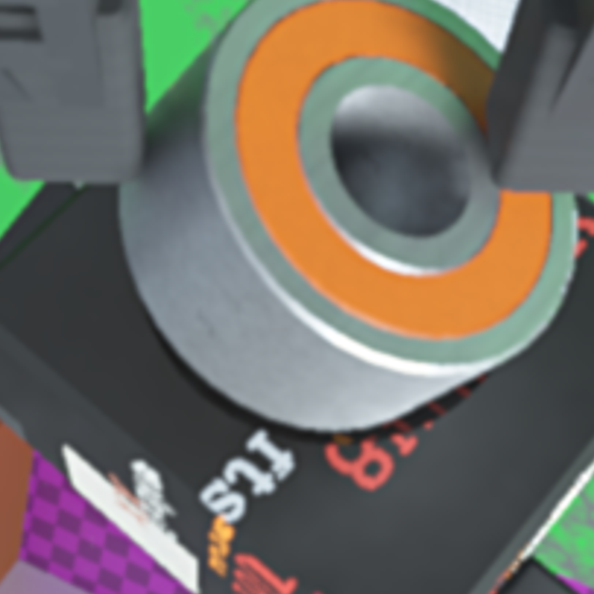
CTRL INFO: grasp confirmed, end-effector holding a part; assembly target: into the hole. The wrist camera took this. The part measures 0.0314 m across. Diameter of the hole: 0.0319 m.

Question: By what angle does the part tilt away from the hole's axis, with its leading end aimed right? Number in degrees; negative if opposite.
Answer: -26

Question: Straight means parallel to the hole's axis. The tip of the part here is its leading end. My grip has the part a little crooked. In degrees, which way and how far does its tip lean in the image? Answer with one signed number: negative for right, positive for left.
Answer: 26°

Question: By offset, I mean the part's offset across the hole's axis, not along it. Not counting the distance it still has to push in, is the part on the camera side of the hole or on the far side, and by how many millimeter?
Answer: On the camera side, 1.4 mm.

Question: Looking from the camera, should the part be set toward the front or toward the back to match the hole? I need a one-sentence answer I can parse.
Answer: It should be set toward the back.
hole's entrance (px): (331, 261)
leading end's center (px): (304, 235)
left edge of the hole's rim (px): (142, 234)
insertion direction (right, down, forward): [-0.03, 0.46, 0.89]
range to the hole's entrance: 12.5 cm
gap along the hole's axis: 7.0 mm
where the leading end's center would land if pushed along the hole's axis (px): (300, 273)
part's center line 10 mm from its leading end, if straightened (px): (312, 173)
